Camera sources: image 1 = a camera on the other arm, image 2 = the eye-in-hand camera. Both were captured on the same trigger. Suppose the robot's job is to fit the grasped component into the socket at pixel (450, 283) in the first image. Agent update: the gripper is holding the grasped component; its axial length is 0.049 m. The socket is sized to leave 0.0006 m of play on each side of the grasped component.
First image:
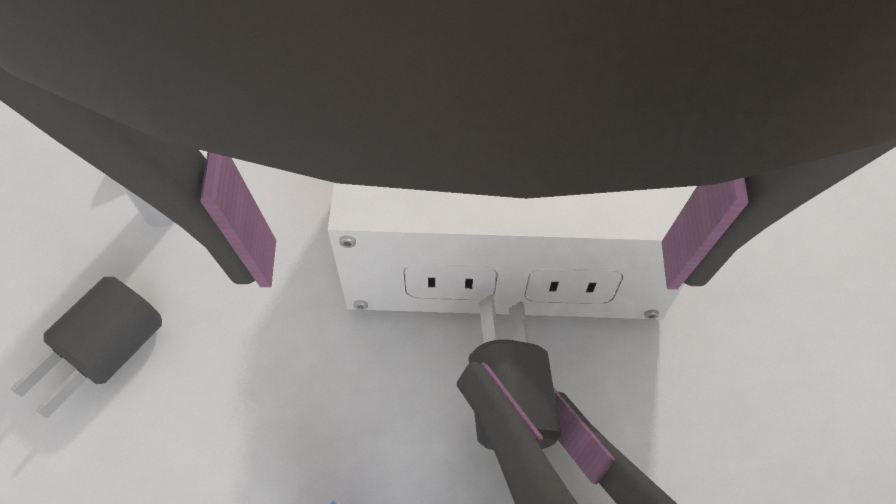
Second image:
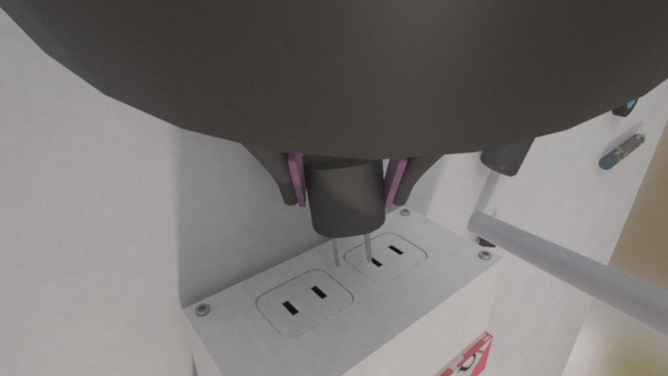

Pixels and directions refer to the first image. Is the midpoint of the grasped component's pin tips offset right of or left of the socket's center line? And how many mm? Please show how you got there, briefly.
Tip at (501, 301), socket at (450, 283)
Gap along the axis ≈ 5.7 mm
Pushed straight in, it lands at (501, 286)
Its miss has a component of 50.9 px right
Scale that way ≈ 2.93 px/mm
Offset = 50.9 / 2.93 = 17.4 mm
=> Right, 17.4 mm

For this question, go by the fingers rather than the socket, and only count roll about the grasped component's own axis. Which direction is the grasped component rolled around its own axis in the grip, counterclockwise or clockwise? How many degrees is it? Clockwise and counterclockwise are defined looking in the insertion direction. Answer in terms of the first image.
Counterclockwise, 7°

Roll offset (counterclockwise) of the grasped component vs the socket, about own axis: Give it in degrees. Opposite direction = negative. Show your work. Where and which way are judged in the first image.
Across its tip, its midline runs from (484, 297) to (517, 304)
Matched to the socket, that would run from (480, 302) to (522, 299)
So it's rolled about 33° clockwise
=> -33

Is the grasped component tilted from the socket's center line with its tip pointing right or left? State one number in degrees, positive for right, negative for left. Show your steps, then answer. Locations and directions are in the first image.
Tip at (501, 301)
30 mm back along its center line: (512, 386)
If it were straight, that would be at (501, 385)
The difference has a component of 11.1 px right
At about 3.14 px/mm, that's 11.1 / 3.14 = 3.5 mm
Its rear end leans asin(3.5 / 30) = 7° that way, so its tip points left
=> -7

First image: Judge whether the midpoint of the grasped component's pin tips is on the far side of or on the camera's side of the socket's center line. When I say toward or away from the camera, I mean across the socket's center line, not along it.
Far side
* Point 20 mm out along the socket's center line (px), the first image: (448, 337)
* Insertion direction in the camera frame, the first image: [0.03, -0.87, 0.50]
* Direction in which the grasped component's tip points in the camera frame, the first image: [-0.09, -0.87, 0.48]
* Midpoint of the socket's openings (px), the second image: (385, 255)
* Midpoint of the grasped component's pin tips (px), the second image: (352, 259)
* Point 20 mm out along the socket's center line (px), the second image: (388, 215)
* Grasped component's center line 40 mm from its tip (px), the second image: (343, 171)
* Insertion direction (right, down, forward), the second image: [0.00, 0.89, 0.46]
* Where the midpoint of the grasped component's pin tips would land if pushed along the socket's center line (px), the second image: (352, 271)

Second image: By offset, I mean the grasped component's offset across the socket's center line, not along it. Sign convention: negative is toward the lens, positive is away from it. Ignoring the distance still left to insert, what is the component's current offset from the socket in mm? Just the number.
-11.5

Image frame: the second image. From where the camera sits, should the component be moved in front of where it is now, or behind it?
behind

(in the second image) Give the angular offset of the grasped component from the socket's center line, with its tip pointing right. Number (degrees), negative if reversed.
5

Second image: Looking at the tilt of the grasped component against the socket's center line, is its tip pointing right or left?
Right
